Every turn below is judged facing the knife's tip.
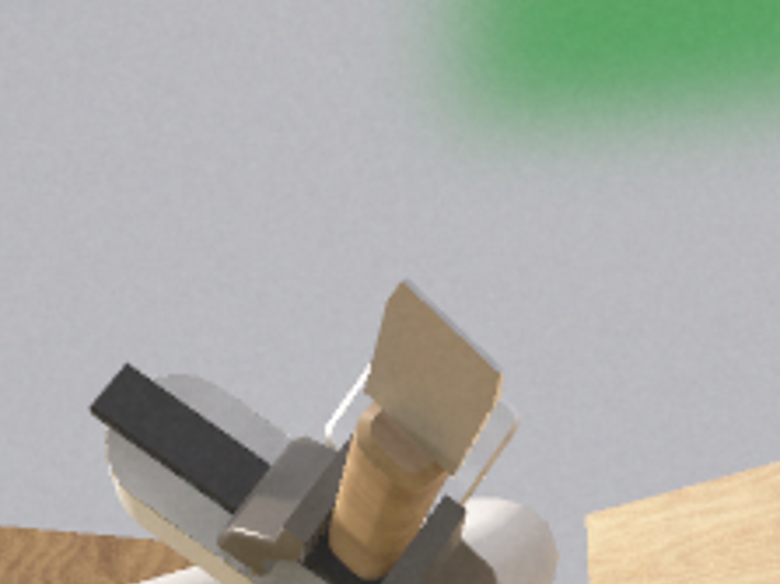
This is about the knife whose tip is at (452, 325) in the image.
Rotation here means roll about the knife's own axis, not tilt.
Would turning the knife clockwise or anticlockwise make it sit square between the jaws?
anticlockwise
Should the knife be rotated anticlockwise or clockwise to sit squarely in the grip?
anticlockwise
